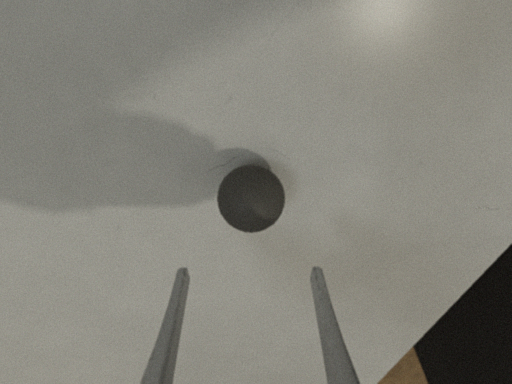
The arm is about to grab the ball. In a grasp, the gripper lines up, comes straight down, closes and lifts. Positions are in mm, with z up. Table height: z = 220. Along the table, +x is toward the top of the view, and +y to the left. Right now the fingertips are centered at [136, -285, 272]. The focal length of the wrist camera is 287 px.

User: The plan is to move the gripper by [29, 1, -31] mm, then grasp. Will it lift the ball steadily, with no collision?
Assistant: No

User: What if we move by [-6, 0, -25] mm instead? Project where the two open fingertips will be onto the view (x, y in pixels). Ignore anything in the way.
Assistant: [197, 238] and [302, 237]

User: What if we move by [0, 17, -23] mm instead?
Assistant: [161, 233] and [269, 233]
